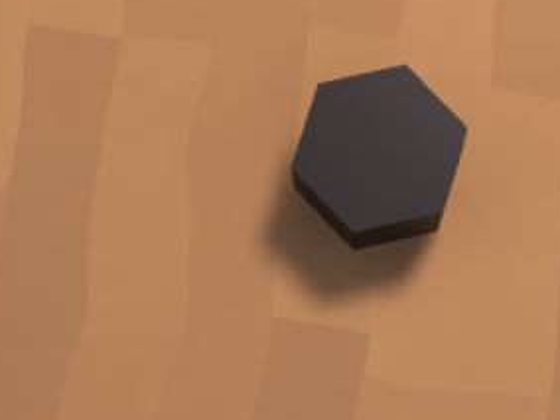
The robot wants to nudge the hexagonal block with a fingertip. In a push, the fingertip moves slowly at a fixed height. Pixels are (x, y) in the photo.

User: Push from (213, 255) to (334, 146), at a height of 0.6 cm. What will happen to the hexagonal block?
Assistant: It slides, and turns clockwise by about 25° (seen from above).
